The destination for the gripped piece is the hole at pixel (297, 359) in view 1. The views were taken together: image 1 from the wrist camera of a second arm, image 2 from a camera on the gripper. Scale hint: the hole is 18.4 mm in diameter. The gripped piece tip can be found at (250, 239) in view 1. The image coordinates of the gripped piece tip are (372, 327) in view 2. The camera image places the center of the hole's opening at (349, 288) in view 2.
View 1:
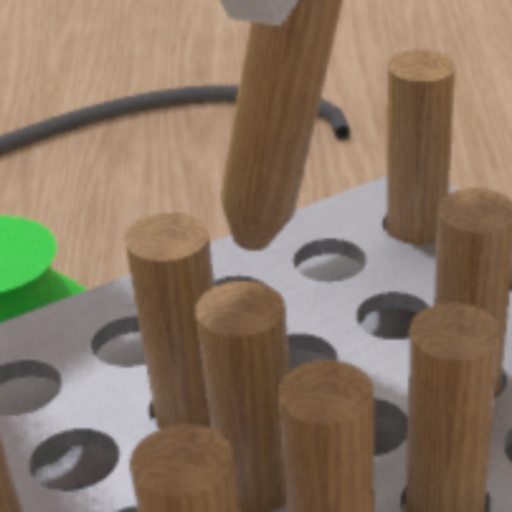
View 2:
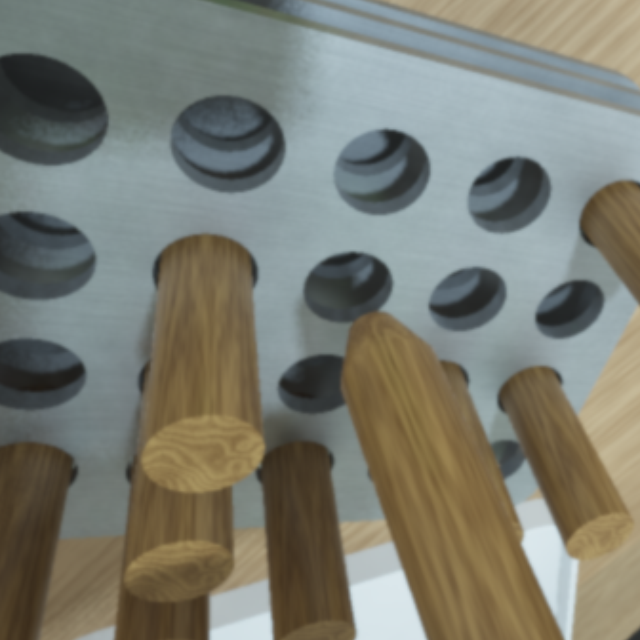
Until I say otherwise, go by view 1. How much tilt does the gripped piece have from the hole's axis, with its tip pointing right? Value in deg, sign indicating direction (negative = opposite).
-13
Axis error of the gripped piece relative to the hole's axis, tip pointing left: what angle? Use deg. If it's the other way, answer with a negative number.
13
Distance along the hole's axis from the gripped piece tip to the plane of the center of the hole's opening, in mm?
27.4 mm
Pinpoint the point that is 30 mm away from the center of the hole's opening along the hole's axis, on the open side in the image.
(290, 250)
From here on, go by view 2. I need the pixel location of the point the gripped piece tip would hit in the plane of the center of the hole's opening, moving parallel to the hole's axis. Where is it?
(348, 240)
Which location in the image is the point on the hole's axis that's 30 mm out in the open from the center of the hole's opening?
(373, 389)
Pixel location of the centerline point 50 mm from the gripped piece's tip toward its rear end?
(487, 619)
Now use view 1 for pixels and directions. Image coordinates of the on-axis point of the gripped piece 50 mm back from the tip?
(292, 28)
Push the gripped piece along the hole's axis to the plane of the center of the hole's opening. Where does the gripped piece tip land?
(259, 337)
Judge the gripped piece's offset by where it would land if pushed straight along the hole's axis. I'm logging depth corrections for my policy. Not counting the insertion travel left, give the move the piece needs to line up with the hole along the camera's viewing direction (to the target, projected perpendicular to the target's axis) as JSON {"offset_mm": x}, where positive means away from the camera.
{"offset_mm": -8.7}
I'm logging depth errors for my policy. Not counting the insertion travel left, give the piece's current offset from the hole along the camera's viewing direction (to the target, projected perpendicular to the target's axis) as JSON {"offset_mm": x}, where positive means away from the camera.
{"offset_mm": 8.7}
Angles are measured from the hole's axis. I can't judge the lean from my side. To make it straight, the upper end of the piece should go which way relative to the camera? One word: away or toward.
away
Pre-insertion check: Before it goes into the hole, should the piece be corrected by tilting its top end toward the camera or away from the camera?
Its top end should be tilted 3° away from the camera.
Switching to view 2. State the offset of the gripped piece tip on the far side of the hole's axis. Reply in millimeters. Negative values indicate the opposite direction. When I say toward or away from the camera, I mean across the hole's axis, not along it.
-11.8
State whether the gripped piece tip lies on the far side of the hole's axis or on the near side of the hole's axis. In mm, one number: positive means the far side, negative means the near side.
-11.8
